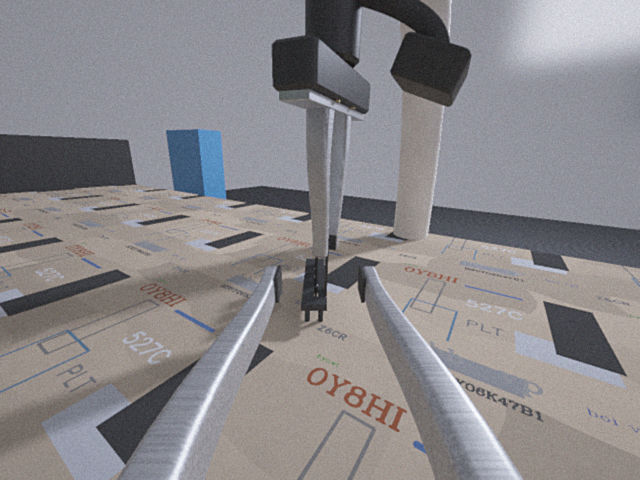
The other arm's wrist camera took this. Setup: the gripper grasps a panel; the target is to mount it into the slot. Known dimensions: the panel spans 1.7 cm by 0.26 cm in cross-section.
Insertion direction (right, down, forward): [-0.03, 0.95, 0.31]
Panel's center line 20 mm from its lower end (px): [326, 273]
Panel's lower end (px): [325, 291]
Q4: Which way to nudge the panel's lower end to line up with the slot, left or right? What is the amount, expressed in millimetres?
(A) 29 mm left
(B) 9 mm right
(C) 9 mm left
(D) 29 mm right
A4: C
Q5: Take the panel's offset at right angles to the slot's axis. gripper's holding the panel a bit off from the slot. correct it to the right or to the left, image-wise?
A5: to the left
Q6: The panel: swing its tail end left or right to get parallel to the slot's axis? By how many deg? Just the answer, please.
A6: 0°
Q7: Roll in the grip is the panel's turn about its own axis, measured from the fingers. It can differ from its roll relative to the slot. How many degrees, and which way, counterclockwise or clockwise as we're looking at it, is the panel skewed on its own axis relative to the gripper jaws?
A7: 23 degrees counterclockwise
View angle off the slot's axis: 62°
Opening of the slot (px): [315, 291]
